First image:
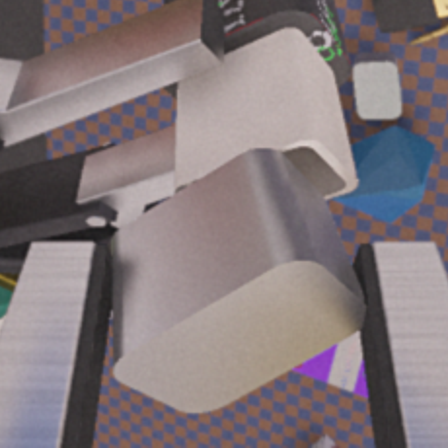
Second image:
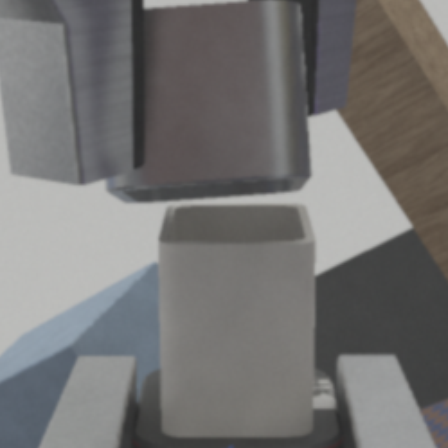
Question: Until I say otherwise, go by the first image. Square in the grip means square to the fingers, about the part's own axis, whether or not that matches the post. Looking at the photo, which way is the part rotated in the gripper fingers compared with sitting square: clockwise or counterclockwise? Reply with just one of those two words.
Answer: counterclockwise

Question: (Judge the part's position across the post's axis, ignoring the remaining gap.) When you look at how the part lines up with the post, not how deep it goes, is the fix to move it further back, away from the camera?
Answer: No

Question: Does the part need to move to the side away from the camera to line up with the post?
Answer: No

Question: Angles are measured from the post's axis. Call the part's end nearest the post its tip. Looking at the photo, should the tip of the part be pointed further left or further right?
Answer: It should be pointed further right.

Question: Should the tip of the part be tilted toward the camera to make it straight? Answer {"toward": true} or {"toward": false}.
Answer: {"toward": true}

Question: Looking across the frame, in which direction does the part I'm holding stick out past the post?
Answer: To the left.

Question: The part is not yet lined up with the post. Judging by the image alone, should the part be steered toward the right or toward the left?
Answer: Toward the right

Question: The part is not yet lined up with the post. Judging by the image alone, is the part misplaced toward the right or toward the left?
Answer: Toward the left
